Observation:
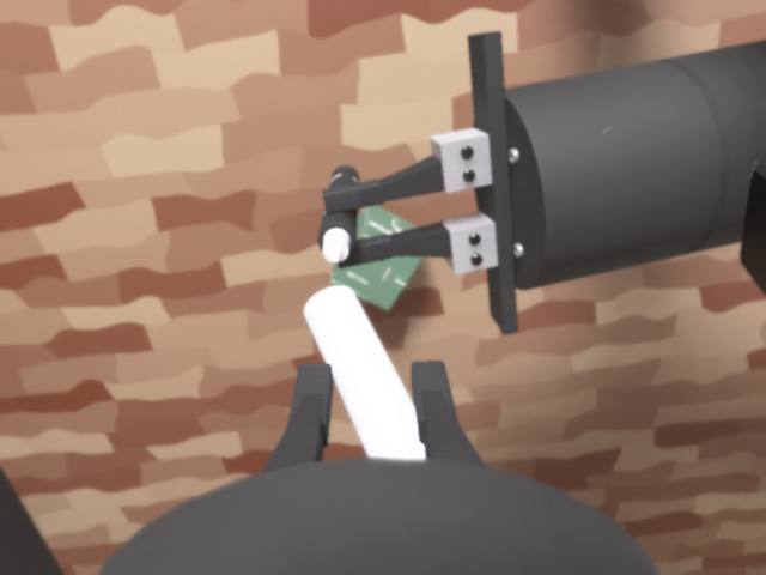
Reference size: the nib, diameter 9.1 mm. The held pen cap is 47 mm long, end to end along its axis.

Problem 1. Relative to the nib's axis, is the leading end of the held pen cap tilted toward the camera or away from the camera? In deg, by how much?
23° toward
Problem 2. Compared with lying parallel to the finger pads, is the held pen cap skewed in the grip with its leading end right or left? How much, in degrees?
23° left
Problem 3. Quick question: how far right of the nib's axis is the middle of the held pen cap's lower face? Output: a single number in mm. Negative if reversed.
0.3
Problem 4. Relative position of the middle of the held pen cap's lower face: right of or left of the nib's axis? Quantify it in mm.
0.3 mm right
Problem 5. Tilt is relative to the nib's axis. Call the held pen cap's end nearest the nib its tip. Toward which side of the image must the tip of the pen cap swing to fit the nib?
Right
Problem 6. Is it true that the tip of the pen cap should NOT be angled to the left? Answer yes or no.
yes
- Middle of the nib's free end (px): (334, 257)
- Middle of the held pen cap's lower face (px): (329, 304)
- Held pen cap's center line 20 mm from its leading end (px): (360, 367)
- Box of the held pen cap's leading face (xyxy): [304, 286, 354, 322]
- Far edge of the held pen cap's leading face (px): (322, 321)
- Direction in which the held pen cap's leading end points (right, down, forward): [-0.42, -0.72, 0.55]
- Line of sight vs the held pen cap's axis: 55°
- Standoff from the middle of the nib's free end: 32.2 mm
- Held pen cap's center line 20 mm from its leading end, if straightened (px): (324, 346)
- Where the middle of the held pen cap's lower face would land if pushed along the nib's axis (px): (335, 256)
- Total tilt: 35°
